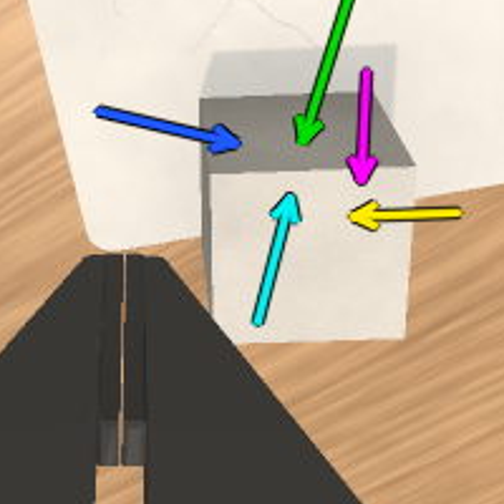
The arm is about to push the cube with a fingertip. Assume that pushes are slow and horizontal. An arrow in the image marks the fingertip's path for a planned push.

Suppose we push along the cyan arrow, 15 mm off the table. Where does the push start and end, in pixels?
From (257, 322) to (290, 197)

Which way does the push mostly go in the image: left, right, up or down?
up

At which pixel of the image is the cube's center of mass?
(296, 212)

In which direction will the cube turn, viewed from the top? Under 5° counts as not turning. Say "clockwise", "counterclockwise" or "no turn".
no turn
